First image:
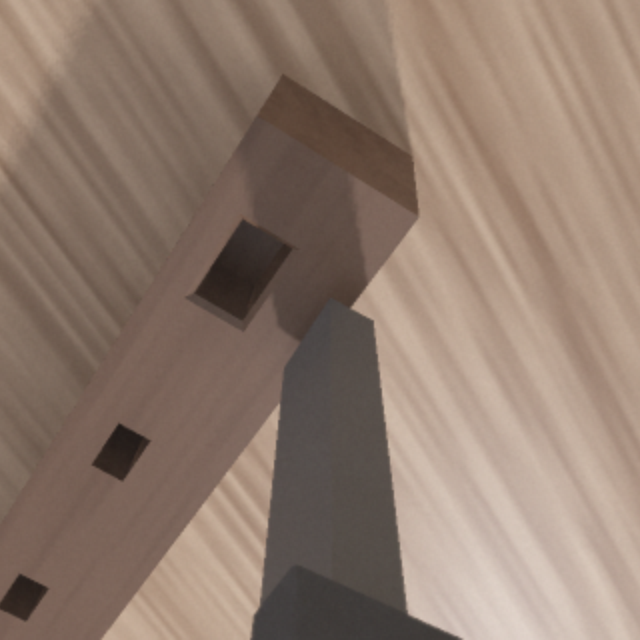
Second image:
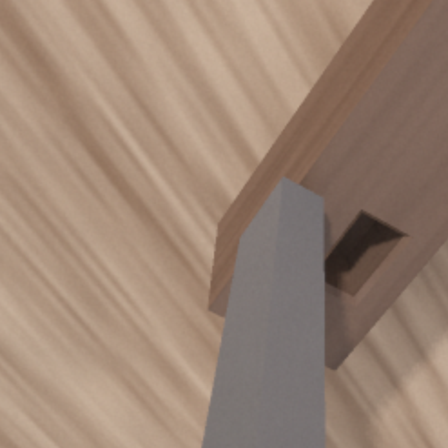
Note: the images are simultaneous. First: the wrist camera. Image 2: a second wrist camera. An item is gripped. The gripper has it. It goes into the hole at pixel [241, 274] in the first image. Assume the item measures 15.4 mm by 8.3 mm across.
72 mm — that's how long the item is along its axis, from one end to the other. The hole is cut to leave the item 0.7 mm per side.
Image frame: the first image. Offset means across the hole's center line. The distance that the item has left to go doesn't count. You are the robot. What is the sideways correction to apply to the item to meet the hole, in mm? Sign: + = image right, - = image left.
-16.9 mm
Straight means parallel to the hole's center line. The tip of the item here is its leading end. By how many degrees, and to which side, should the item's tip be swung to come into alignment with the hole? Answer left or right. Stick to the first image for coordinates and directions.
3.8 degrees, right
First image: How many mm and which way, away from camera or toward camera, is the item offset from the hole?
7.4 mm away from the camera.
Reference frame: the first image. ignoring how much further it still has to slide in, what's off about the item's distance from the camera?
it's too far
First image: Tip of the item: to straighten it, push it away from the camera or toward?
Toward
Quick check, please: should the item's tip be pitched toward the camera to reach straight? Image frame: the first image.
Yes
